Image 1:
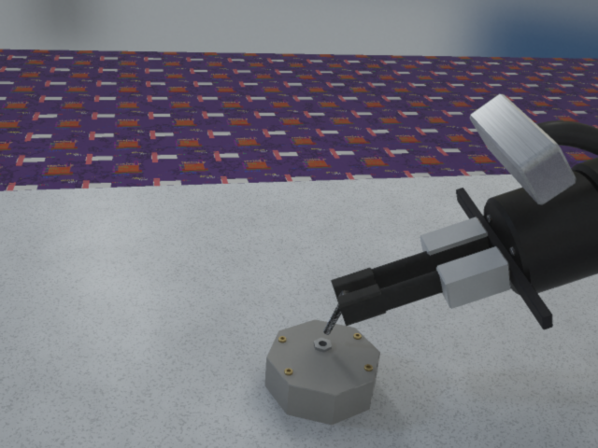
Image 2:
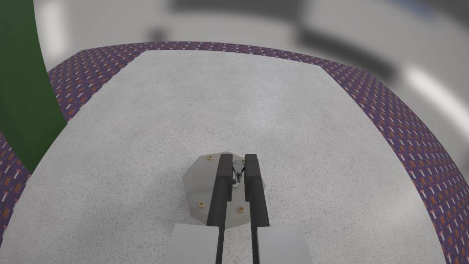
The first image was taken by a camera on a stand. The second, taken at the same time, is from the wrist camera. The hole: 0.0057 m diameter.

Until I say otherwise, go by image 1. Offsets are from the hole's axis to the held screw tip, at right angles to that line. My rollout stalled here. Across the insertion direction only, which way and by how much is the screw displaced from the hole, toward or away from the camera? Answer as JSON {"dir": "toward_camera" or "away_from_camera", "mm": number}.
{"dir": "away_from_camera", "mm": 4.1}

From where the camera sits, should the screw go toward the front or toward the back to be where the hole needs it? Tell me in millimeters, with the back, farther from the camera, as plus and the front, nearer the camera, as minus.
-4.1 mm

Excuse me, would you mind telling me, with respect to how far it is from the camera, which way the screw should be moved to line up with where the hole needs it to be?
Nearer the camera

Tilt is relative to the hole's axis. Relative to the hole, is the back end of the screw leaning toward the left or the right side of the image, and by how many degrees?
Toward the right side, 19 degrees

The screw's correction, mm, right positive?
-1.5 mm
